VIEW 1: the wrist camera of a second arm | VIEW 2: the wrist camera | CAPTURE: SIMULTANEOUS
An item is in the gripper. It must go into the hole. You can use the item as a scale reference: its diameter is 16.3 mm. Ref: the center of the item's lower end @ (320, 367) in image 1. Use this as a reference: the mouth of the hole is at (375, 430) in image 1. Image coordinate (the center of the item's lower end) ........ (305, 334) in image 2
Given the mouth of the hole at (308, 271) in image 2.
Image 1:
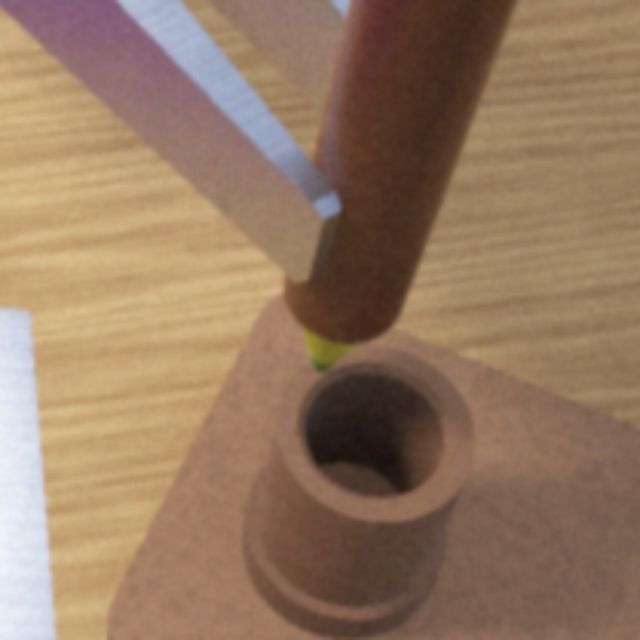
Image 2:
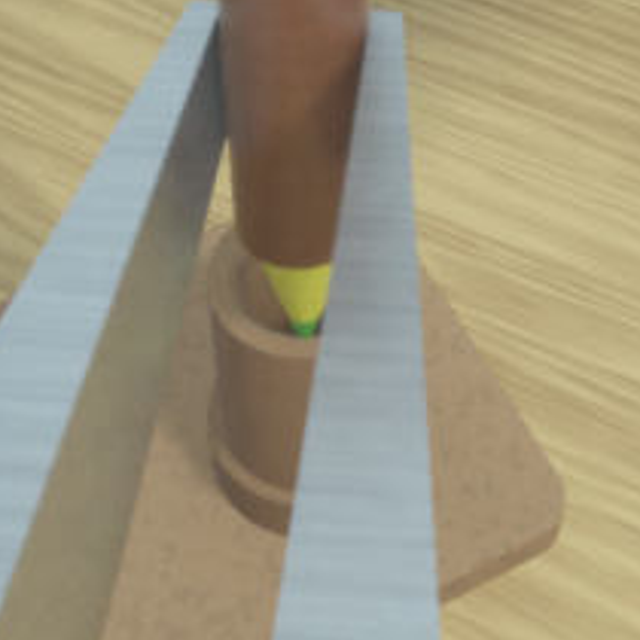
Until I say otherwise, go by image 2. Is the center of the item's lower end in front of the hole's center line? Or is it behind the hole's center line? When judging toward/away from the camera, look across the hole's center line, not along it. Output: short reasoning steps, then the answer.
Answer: Image 2: leading end at (305, 334), hole at (308, 271)
Image 1: leading end at (320, 367), hole at (375, 430)
Let g be the gap along the axis, d the offset away from image 2's camera, and s the offset to the right in image 2
s ≈ -0.7 mm
In image 2 it looks -8.1 mm out along the axis: 0.63 g + 0.78 d = -8.1
In image 1 it looks 6.2 mm out along the axis: 0.48 g - 0.4 d - 0.78 s = 6.2
Solving: g = 1.9 mm, d = -11.9 mm
So: in front
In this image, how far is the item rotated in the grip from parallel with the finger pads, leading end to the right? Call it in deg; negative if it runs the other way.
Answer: 0
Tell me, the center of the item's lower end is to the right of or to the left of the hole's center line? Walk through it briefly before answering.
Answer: Leading end at (305, 334), hole at (308, 271)
Gap along the axis ≈ 1.8 mm
Pushed straight in, it lands at (305, 342)
Its miss has a component of 5.0 px to the left
Scale that way ≈ 7.32 px/mm
Offset = 5.0 / 7.32 = 0.7 mm
So: left
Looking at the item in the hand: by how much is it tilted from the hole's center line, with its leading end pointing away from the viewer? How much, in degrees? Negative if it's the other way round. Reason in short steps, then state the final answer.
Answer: Leading end at (305, 334)
50 mm back along its center line: (296, 37)
If it were straight, that would be at (297, 47)
The difference has a component of 10.5 px away from the viewer
At about 6.01 px/mm, that's 10.5 / 6.01 = 1.7 mm
Its back end leans asin(1.7 / 50) = 2° that way, so its leading end points toward the viewer
So: -2
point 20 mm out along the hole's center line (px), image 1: (397, 361)
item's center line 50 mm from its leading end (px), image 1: (379, 171)
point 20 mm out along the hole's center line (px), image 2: (306, 172)
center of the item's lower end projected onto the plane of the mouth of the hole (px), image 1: (318, 373)
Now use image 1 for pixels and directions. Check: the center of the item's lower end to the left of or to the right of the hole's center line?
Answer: left
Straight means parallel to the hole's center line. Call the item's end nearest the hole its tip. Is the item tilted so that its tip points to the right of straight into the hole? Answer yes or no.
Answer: no
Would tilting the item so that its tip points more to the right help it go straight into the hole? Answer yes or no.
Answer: yes
